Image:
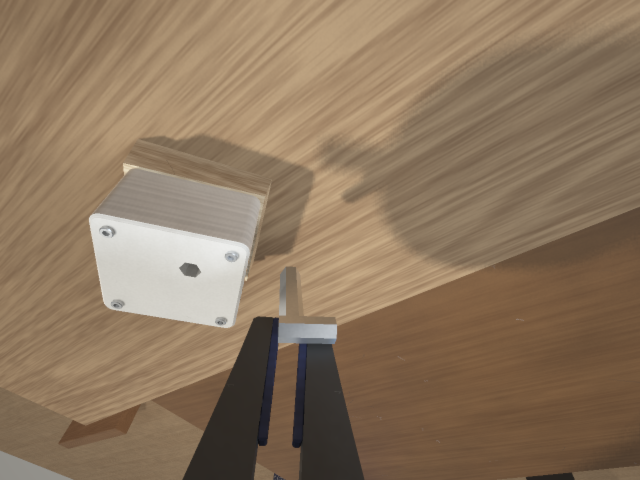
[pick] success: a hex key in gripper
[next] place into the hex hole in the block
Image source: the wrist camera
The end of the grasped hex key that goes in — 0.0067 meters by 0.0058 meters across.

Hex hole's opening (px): (190, 270)
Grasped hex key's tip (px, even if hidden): (290, 273)
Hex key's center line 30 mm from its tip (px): (291, 326)
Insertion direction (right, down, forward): [0.00, -0.65, 0.76]
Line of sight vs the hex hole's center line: 49°
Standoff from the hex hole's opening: 1 mm
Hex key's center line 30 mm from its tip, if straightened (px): (283, 354)
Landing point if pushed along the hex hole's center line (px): (290, 271)
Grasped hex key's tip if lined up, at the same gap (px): (189, 272)
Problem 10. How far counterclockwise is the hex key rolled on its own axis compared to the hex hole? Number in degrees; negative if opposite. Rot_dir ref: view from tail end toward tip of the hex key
10
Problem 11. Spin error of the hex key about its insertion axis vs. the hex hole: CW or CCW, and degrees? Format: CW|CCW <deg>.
CCW 10
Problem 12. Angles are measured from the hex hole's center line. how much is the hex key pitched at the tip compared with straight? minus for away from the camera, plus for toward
-20°
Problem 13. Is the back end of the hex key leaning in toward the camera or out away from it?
toward
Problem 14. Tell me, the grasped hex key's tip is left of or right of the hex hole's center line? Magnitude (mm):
Right, 32 mm
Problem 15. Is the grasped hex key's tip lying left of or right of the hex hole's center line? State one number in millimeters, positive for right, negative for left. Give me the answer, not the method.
32
